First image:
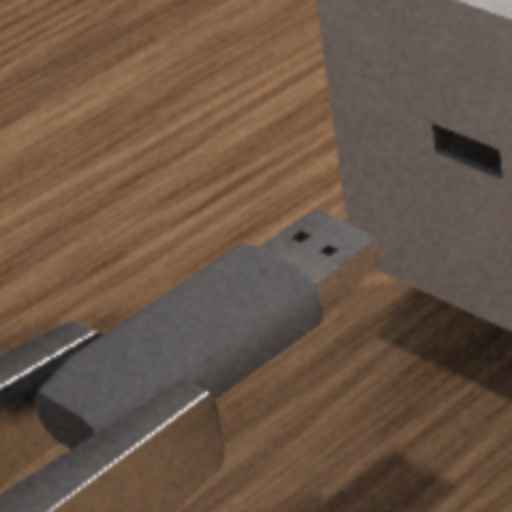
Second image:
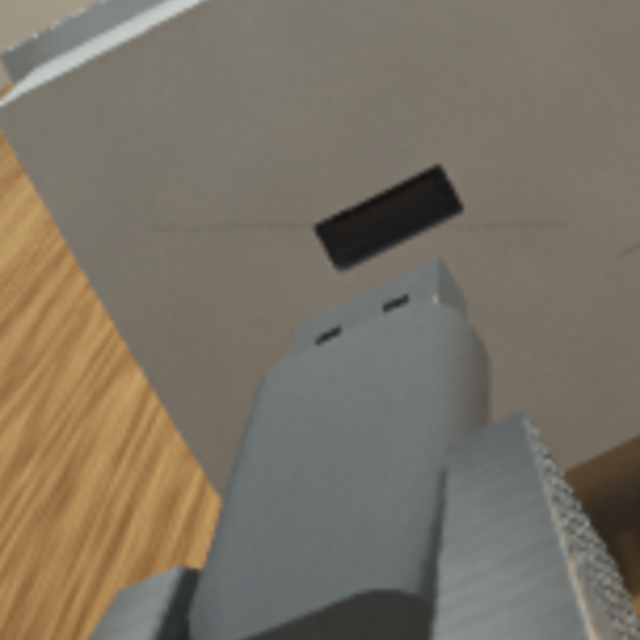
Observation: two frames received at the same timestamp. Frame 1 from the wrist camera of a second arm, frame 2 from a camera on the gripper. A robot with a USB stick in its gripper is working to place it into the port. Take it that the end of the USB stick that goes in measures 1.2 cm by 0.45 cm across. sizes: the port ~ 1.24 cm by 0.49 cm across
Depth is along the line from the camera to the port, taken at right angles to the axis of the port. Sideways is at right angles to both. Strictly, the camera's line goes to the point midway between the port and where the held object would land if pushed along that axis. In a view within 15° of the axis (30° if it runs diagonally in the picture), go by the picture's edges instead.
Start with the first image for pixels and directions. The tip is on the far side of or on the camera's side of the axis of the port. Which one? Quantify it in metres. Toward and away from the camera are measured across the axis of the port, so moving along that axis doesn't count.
0.000 m

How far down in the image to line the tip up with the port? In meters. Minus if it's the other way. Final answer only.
0.000

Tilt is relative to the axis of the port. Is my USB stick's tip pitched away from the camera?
No.

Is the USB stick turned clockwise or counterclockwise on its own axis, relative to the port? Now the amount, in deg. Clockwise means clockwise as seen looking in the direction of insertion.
Counterclockwise, 1°
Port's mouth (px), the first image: [467, 151]
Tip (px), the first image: [349, 235]
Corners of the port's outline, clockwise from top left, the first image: [431, 122], [500, 149], [503, 180], [435, 152]
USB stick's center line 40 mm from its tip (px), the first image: [106, 403]
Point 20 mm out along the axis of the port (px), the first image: [366, 222]
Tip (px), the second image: [382, 315]
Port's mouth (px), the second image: [388, 219]
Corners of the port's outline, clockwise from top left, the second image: [311, 226], [439, 162], [466, 211], [338, 274]
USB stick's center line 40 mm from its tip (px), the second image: [337, 613]
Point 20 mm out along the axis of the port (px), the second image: [382, 297]
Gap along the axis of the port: 0.023 m
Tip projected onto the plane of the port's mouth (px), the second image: [390, 221]
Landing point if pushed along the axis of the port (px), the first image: [467, 152]

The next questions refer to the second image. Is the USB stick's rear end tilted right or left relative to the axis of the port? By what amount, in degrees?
Left, 1°
